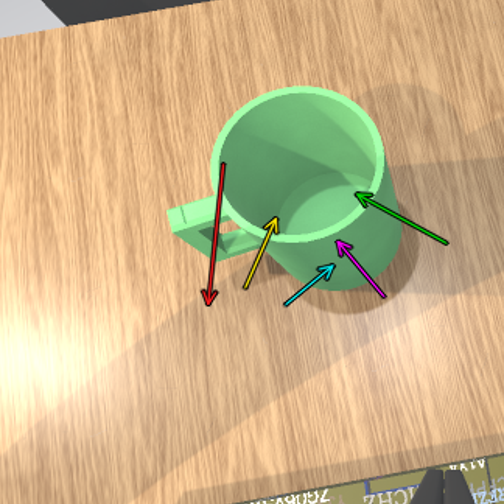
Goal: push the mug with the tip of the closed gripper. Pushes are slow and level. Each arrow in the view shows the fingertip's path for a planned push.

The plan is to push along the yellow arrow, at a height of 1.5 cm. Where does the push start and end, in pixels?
From (245, 287) to (275, 218)

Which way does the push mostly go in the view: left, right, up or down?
up

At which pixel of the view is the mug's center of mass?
(313, 209)

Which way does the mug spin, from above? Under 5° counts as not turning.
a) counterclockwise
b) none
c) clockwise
c
